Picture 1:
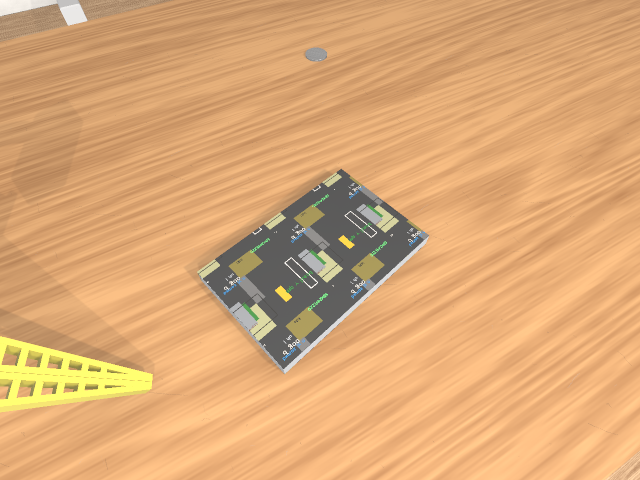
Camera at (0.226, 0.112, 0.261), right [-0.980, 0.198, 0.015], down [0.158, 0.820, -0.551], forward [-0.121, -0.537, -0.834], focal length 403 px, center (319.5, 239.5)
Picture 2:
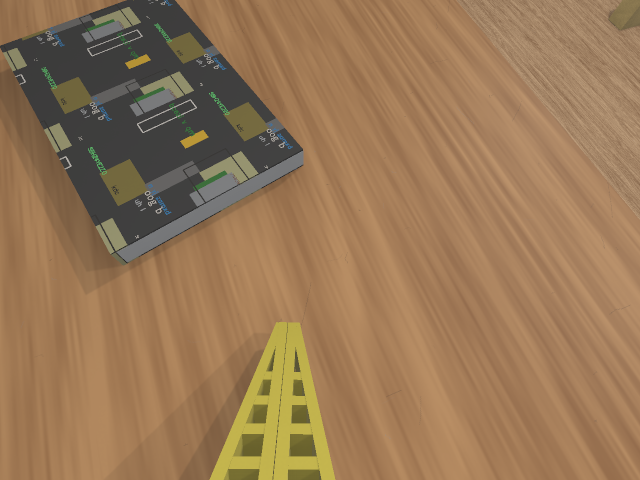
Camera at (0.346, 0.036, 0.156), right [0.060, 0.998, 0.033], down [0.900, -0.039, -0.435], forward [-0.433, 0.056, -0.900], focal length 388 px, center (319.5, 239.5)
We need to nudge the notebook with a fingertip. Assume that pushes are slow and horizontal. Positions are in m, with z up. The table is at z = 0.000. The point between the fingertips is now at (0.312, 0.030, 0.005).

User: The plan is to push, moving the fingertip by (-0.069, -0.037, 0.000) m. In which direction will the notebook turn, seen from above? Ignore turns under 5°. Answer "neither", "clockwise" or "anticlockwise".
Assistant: neither
